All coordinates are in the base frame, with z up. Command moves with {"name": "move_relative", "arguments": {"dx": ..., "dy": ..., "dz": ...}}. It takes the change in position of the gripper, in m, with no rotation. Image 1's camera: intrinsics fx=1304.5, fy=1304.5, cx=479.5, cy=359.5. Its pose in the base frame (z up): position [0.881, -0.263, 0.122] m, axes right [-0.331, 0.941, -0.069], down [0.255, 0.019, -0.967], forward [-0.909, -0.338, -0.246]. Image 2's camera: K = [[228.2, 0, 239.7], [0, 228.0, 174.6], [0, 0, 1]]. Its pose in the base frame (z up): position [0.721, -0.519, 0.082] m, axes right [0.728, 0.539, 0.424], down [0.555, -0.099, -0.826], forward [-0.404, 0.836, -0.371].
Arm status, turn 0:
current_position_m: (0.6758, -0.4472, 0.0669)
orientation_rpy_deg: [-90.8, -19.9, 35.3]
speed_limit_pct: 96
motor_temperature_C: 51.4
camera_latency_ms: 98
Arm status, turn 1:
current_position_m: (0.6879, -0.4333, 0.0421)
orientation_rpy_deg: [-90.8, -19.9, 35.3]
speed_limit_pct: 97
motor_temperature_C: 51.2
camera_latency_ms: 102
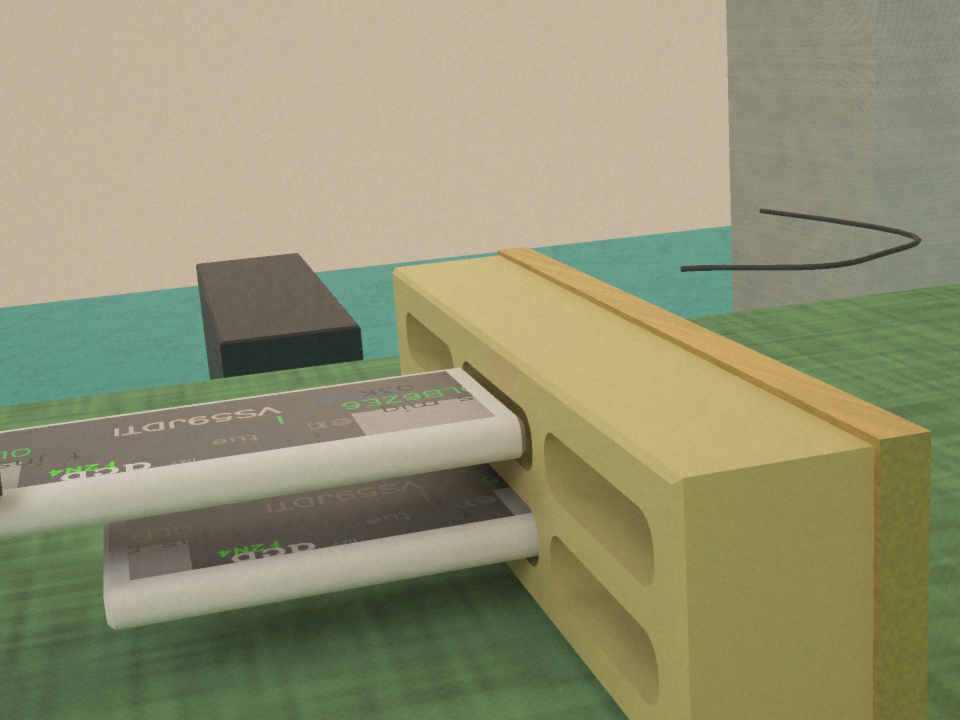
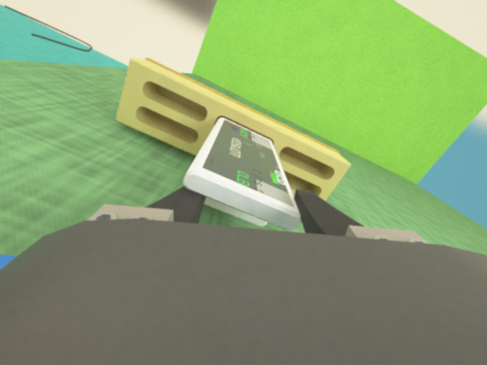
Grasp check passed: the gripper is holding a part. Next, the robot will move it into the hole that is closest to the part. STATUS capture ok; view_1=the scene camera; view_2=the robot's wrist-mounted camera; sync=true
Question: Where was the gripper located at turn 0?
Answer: (0.6758, -0.4472, 0.0669)

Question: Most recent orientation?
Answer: [-90.8, -19.9, 35.3]

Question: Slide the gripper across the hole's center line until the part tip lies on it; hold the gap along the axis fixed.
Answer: {"name": "move_relative", "arguments": {"dx": 0.0001, "dy": 0.0000, "dz": -0.0009}}
